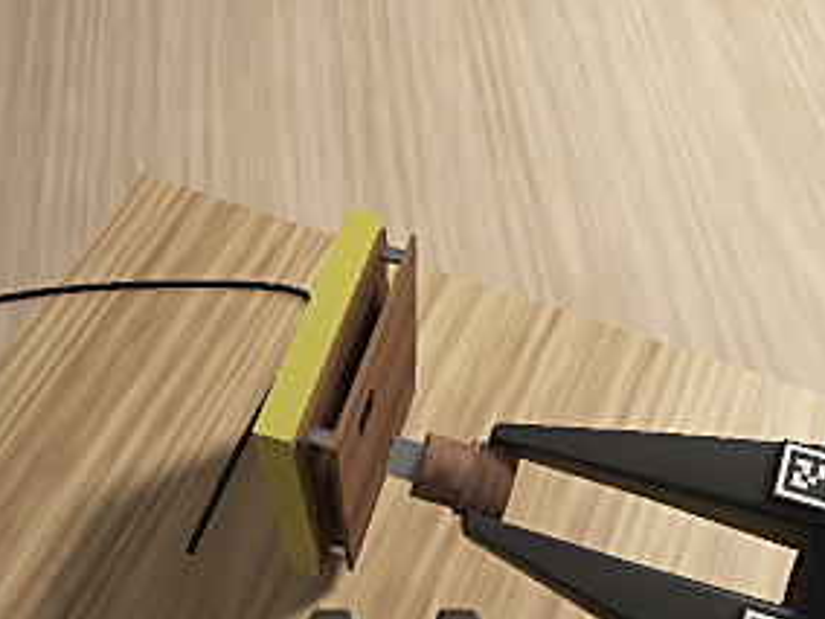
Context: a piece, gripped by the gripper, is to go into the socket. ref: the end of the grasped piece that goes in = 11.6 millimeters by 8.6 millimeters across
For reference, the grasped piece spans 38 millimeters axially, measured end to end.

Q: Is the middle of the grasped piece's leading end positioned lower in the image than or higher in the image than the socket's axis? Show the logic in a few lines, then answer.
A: Tip at (387, 454), socket at (366, 413)
Gap along the axis ≈ 11.2 mm
Pushed straight in, it lands at (351, 444)
Its miss has a component of 34.1 px toward the bottom of the picture
Scale that way ≈ 3.32 px/mm
Offset = 34.1 / 3.32 = 10.3 mm
Answer: Lower
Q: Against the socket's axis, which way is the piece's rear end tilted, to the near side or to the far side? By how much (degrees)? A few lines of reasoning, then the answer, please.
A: If it were straight, the piece would be seen about 81° from end-on
It's seen about 94° from end-on
Its rear end leans 94 - 81 = 13° to the far side, so its tip points to the near side
Answer: Far side, 13°
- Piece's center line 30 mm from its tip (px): (483, 483)
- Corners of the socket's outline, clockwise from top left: (372, 387), (373, 404), (360, 439), (358, 422)
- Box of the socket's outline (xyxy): [358, 387, 373, 439]
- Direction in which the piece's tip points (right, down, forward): [-0.95, -0.29, -0.08]
